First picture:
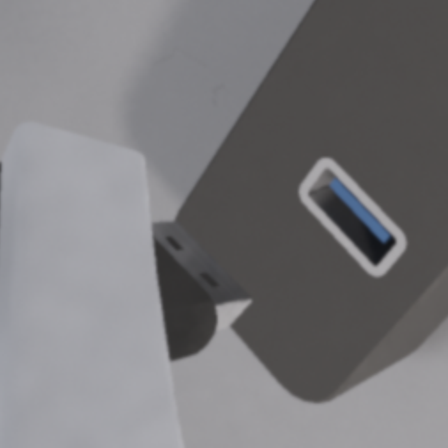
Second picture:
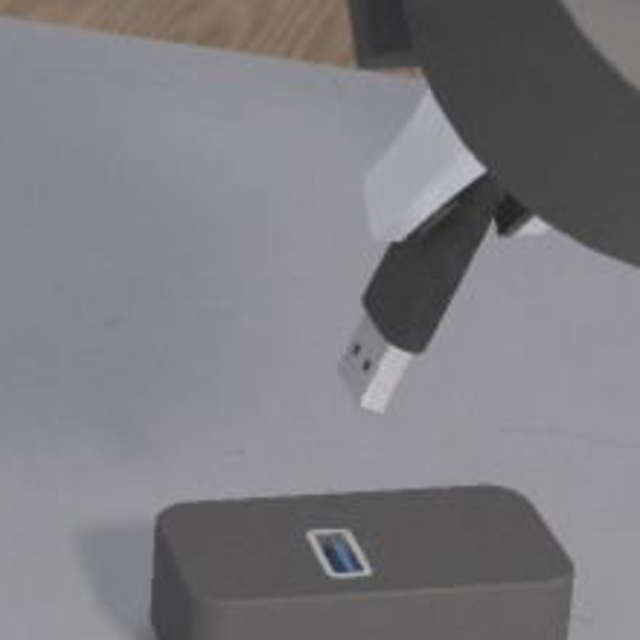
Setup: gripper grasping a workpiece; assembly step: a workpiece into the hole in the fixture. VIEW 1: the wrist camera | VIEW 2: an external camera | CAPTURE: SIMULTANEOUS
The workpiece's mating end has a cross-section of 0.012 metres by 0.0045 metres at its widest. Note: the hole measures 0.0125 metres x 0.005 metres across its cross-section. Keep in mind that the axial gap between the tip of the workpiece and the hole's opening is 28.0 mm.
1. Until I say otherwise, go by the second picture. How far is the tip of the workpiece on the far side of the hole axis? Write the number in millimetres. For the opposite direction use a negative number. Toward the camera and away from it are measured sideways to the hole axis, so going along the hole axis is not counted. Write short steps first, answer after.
The second picture: tip at (358, 392), hole at (338, 553)
The first picture: tip at (201, 274), hole at (351, 216)
Let g be the gap along the axis, d the offset away from the second picture's camera, and s the offset to the right in the second picture
s ≈ 1.1 mm
In the second picture it looks 24.8 mm out along the axis: 0.87 g + 0.49 d = 24.8
In the first picture it looks -0.8 mm across the axis (down is positive): -1.0 d - 0.09 s = -0.8
Solving: g = 28.1 mm, d = 0.7 mm
Answer: 0.7

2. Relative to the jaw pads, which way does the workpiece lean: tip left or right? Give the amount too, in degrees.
21° left

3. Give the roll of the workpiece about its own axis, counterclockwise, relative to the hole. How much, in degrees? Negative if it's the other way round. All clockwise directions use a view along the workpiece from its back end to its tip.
2

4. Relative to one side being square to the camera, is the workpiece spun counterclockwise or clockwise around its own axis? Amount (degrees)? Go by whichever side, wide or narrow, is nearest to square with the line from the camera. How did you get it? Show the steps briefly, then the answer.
Across its tip, its midline runs from (345, 388) to (370, 396)
Square to the camera, that would run from (345, 385) to (371, 399)
So it's rolled about 29° counterclockwise
Answer: 29° counterclockwise

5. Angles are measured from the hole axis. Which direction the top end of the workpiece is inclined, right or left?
It is inclined to the right.

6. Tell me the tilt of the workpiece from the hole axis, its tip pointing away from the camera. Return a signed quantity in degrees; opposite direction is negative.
-5

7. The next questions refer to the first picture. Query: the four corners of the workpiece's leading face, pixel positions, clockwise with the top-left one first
(176, 219), (254, 299), (226, 329), (150, 250)

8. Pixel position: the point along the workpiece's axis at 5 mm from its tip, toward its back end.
(180, 277)

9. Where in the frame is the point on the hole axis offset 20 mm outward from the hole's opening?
(245, 263)

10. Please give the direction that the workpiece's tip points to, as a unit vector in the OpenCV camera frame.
[0.53, -0.06, 0.85]

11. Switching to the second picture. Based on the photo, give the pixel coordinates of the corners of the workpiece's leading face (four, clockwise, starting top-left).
(334, 369), (359, 377), (382, 415), (357, 407)

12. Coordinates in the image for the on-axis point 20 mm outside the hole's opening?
(347, 439)

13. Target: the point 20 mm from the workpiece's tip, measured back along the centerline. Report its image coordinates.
(413, 283)

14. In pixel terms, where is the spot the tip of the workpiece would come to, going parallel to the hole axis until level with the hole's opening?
(346, 551)

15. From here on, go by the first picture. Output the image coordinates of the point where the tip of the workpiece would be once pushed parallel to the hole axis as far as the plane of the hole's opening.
(355, 207)
